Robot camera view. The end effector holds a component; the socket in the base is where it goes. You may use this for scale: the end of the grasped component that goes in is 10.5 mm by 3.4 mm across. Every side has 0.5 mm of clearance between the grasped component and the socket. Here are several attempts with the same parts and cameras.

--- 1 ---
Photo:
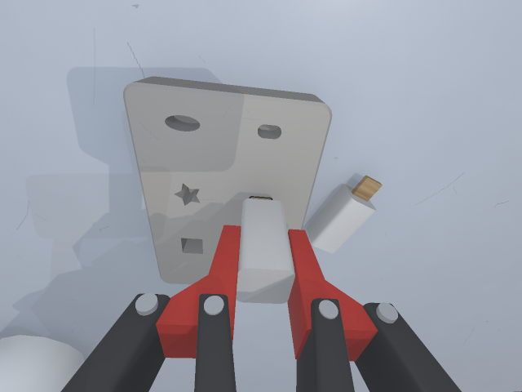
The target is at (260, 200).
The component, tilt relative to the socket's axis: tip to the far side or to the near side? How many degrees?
0°
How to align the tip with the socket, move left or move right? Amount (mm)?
0 mm
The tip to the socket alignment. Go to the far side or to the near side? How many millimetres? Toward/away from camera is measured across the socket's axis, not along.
0 mm
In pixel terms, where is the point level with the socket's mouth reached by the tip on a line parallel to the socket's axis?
(260, 200)

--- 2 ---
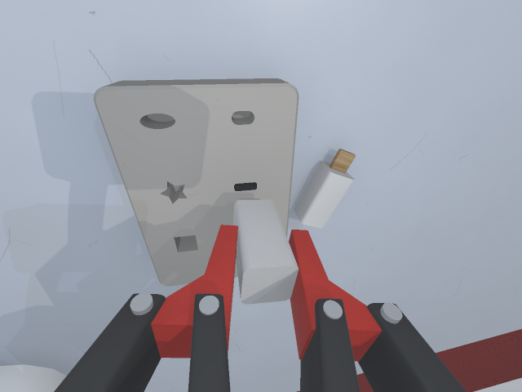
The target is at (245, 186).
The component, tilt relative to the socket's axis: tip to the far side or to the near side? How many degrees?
0°
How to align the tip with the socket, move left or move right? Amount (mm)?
0 mm
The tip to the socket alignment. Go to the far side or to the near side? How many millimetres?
4 mm to the near side
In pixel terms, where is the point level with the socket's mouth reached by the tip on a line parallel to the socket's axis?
(247, 192)

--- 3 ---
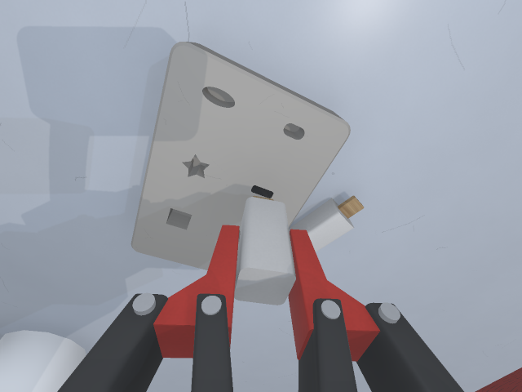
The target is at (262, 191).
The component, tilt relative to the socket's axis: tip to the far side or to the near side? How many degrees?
1° to the near side
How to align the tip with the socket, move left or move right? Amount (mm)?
0 mm
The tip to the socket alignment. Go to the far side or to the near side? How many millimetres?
0 mm
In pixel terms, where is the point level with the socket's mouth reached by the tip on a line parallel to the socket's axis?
(262, 192)

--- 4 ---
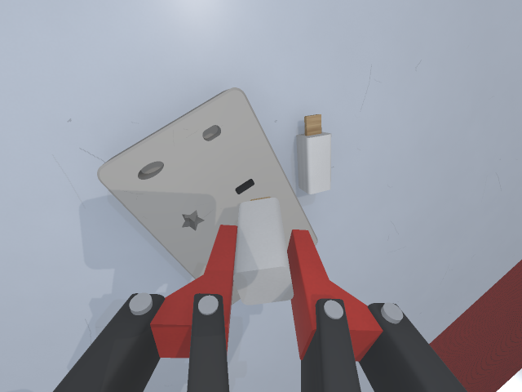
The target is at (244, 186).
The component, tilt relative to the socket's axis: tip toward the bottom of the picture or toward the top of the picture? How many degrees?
12° up
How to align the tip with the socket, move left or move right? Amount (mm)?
2 mm left
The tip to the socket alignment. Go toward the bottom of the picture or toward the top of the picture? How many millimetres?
1 mm up
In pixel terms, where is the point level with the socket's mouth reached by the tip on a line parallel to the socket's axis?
(248, 187)

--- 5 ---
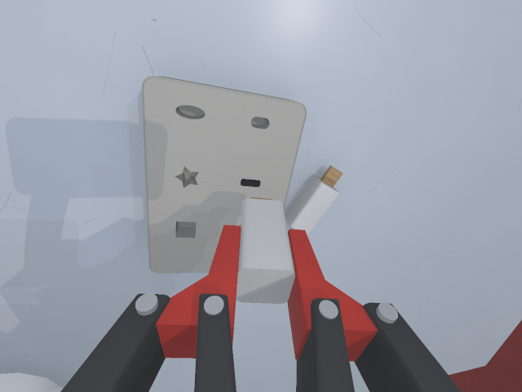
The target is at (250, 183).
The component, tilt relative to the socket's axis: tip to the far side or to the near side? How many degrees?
3° to the near side
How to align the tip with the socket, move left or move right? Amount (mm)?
2 mm left
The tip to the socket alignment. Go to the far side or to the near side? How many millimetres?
0 mm
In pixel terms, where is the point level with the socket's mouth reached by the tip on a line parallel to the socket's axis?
(252, 181)

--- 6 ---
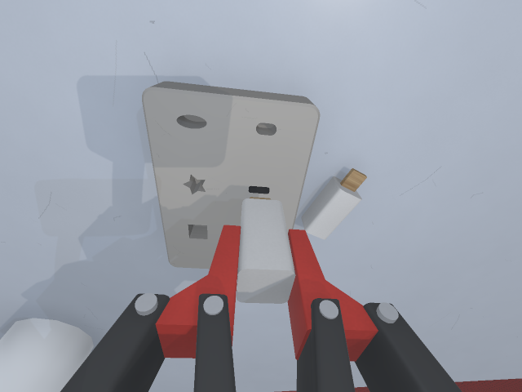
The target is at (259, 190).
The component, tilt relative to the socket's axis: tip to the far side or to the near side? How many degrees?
0°
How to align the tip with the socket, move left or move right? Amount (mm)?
0 mm
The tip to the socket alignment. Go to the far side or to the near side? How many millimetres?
4 mm to the far side
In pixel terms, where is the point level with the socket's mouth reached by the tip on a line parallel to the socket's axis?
(259, 183)

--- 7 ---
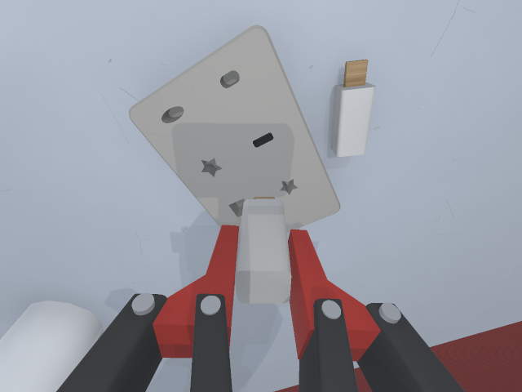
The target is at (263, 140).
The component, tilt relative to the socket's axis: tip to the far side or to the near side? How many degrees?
1° to the near side
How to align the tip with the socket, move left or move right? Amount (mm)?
1 mm right
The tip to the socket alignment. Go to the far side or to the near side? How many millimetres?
19 mm to the near side
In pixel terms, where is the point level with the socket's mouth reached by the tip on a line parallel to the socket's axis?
(262, 170)

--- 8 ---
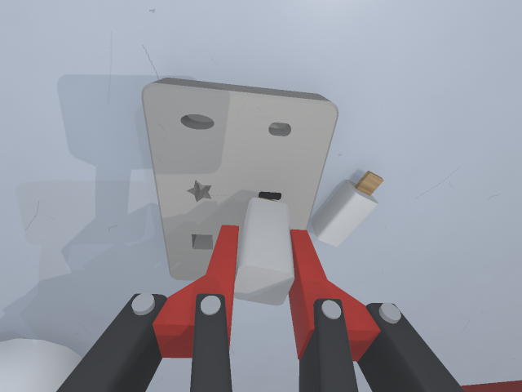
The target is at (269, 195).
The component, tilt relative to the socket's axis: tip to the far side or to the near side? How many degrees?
1° to the far side
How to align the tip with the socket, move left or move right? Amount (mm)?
2 mm right
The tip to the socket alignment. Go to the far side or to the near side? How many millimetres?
0 mm
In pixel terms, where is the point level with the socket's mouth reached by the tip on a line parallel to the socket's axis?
(265, 195)
